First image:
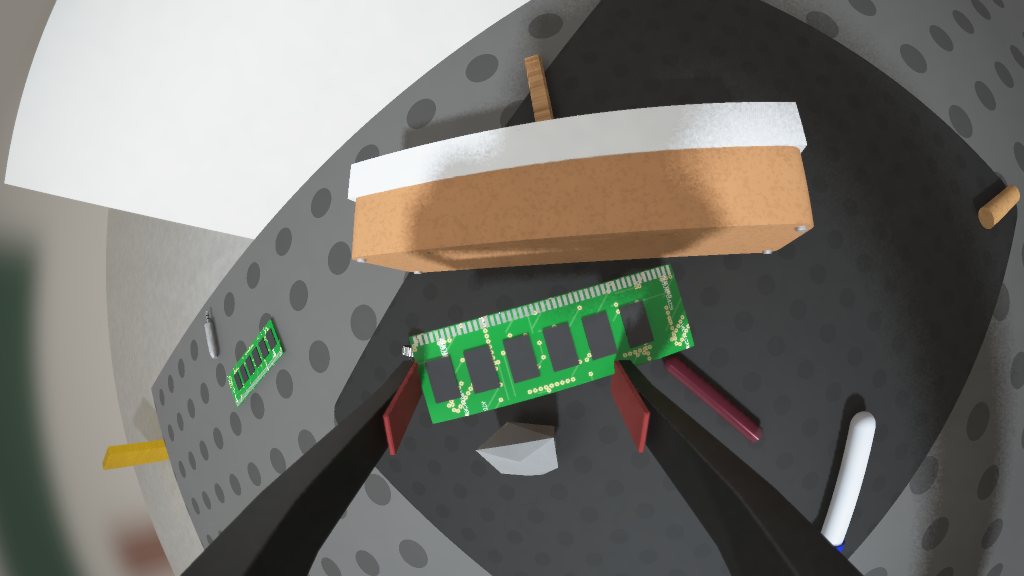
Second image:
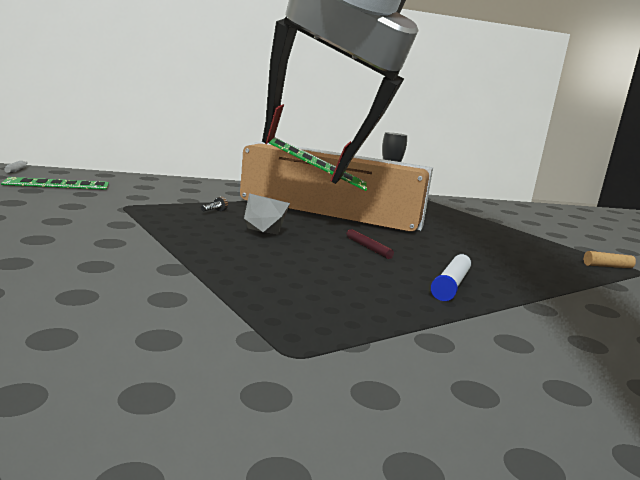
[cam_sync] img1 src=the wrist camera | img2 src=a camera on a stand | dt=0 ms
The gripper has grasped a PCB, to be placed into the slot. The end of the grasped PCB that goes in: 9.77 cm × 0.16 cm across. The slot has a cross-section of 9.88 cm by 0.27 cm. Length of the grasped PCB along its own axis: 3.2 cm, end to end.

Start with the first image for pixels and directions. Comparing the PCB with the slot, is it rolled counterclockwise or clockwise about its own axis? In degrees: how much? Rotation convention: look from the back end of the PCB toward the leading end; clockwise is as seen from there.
20° clockwise
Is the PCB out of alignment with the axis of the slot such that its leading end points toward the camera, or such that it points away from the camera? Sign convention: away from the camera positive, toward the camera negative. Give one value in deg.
1
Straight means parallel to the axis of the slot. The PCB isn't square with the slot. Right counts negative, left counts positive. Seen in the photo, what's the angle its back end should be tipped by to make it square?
15°
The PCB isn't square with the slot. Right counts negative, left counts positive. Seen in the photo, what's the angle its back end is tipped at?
-15°
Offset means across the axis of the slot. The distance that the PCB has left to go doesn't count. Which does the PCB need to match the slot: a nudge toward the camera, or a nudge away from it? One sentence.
It needs a nudge away from the camera.
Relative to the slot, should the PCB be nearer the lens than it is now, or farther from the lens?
Farther
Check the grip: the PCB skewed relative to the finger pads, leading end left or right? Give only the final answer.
left
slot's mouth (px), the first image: (541, 243)
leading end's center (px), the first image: (543, 299)
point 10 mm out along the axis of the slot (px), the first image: (542, 269)
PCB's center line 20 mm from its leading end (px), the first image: (559, 355)
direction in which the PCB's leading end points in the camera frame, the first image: [-0.27, -0.95, 0.13]
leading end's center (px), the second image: (320, 160)
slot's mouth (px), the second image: (324, 165)
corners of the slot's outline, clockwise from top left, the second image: (280, 156), (370, 171), (370, 174), (280, 159)
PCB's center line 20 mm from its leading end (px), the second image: (319, 164)
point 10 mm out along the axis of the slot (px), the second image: (321, 166)
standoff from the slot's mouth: 21.6 mm
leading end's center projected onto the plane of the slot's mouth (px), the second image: (327, 157)
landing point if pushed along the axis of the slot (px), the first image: (542, 238)
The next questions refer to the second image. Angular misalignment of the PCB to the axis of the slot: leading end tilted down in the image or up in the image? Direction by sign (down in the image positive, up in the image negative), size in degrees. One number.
-10
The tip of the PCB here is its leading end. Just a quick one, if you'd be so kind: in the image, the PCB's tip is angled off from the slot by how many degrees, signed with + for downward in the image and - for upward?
-10°
